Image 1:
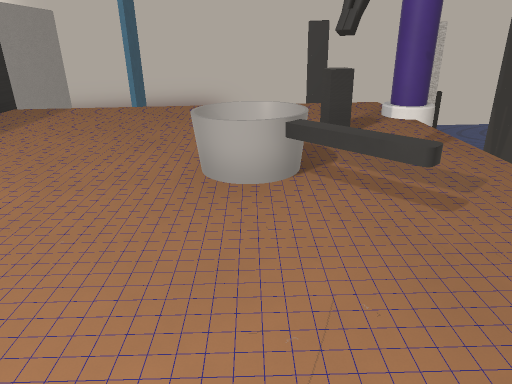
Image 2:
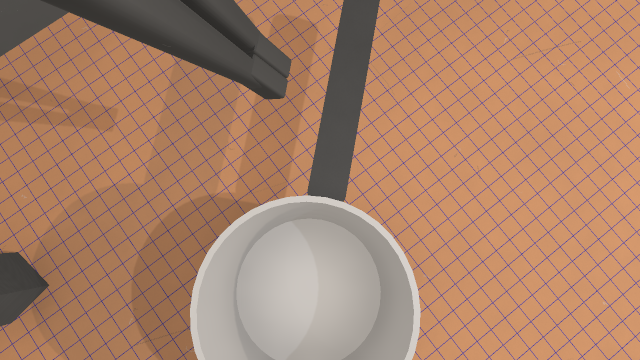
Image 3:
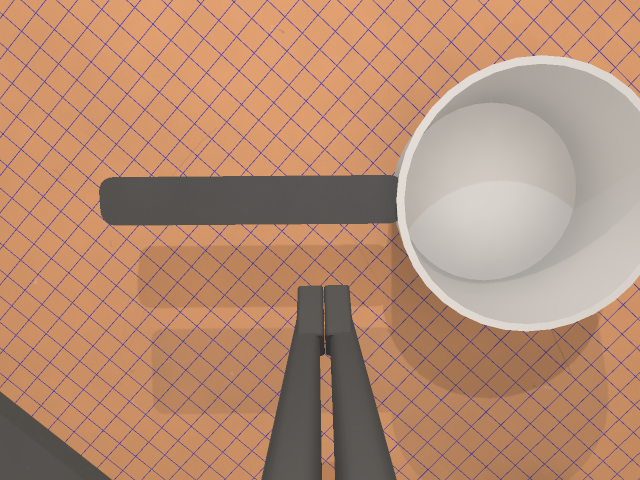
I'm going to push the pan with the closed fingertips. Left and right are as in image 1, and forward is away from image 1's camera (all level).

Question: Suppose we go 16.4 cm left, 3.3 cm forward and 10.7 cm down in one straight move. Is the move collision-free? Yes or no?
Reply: No
